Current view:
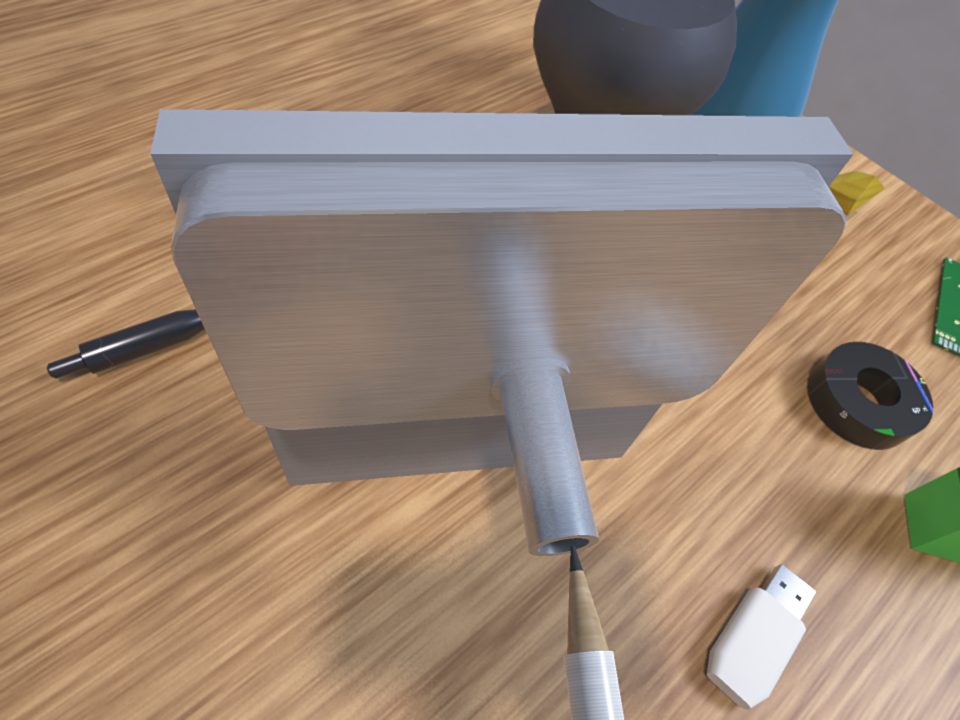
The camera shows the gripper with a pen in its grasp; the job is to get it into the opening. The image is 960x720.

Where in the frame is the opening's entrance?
(563, 546)
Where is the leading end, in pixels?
(572, 547)
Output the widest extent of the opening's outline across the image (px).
52
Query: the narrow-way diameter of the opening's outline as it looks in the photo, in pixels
13
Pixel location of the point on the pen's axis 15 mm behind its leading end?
(586, 640)
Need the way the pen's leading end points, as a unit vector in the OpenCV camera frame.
[-0.07, -0.85, 0.52]
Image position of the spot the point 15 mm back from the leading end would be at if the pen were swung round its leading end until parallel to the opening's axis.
(592, 639)
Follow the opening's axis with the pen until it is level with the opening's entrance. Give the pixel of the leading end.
(571, 538)
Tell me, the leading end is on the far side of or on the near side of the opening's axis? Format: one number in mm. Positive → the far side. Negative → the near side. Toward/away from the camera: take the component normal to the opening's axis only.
-4.6
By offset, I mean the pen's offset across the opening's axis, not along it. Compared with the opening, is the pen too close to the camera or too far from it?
Too close
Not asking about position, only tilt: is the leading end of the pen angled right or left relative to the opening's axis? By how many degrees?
3.9° right
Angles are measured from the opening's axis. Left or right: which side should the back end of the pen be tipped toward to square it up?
Right
